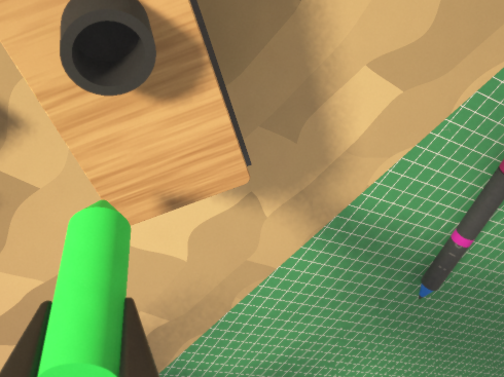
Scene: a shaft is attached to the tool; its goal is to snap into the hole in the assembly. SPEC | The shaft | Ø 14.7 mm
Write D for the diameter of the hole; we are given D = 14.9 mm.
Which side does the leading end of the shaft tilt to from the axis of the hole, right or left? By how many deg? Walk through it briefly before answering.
Leading end at x=103, y=204
30 mm back along its center line: x=89, y=303
If it were straight, that would be at x=109, y=301
The difference has a component of 20.0 px left
At about 4.97 px/mm, that's 20.0 / 4.97 = 4.0 mm
Its rear end leans asin(4.0 / 30) = 8° that way, so its leading end points right
Answer: Right, 8°
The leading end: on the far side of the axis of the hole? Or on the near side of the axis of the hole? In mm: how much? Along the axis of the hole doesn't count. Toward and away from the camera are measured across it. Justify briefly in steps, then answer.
Leading end at x=103, y=204, hole at x=108, y=55
Gap along the axis ≈ 2.5 mm
Pushed straight in, it lands at x=102, y=197
Its miss has a component of 140.6 px to the far side
Scale that way ≈ 3.58 px/mm
Offset = 140.6 / 3.58 = 39.3 mm
Answer: Far side, 39.3 mm
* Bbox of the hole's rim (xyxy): [71, 20, 145, 86]
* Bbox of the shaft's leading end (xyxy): [97, 199, 109, 208]
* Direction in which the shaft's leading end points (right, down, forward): [-0.07, -0.65, 0.76]
